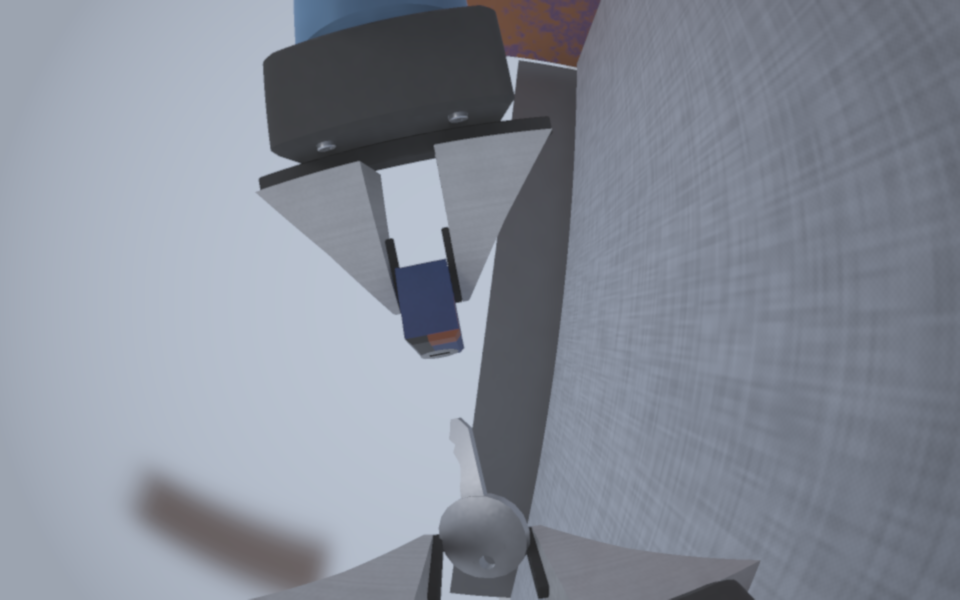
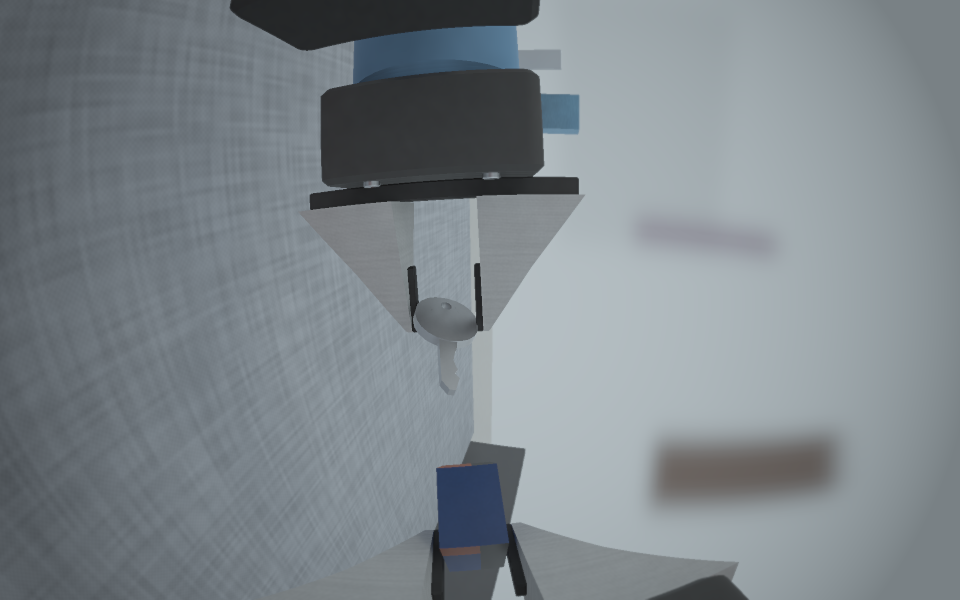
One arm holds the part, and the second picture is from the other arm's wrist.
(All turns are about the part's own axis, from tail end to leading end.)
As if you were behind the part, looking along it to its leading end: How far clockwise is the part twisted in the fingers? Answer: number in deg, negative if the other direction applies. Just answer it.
-22

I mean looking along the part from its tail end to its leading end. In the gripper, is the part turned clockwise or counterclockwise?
counterclockwise
